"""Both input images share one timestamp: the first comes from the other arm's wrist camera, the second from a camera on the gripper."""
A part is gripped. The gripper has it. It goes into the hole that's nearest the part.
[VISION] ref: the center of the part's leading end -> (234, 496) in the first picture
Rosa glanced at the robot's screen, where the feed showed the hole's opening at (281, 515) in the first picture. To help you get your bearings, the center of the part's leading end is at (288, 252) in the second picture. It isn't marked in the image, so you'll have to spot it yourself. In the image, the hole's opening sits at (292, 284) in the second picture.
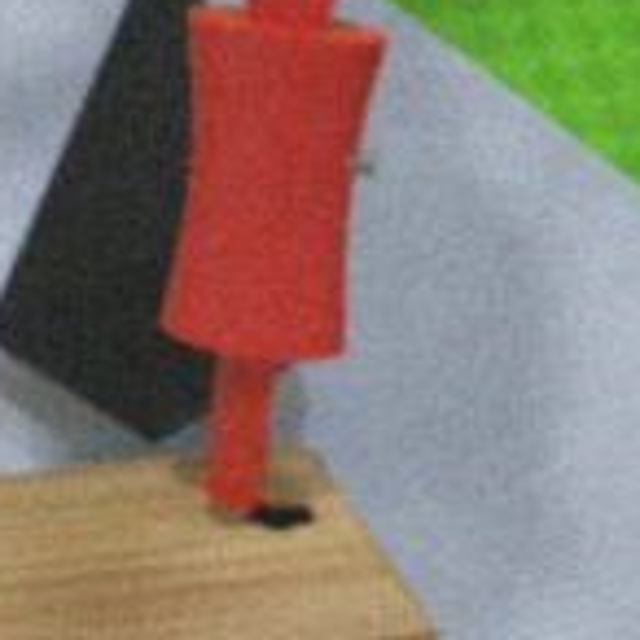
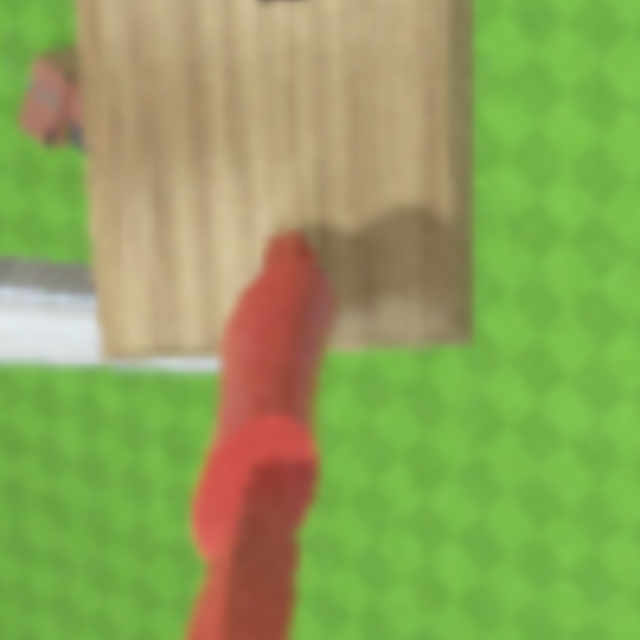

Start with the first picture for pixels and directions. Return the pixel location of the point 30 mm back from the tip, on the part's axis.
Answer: (281, 91)
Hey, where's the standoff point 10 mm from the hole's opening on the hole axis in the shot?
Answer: (280, 386)
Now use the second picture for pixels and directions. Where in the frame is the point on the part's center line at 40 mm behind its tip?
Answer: (248, 541)
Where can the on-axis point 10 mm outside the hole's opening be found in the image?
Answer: (297, 335)
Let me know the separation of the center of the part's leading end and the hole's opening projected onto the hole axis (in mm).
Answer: 2.0 mm
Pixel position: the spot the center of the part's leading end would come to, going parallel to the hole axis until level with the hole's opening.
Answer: (287, 243)
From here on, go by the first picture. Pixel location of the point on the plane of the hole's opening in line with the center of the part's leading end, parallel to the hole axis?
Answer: (234, 521)
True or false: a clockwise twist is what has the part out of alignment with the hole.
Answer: True
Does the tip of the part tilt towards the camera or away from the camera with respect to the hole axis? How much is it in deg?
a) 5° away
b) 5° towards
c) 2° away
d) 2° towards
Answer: a
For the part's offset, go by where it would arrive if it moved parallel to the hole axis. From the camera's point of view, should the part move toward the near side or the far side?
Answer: Toward the far side.
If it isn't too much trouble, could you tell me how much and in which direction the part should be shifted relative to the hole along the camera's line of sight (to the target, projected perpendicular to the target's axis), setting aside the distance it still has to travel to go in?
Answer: 1.0 mm away from the camera
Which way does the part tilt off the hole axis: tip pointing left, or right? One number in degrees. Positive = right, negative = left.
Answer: -7
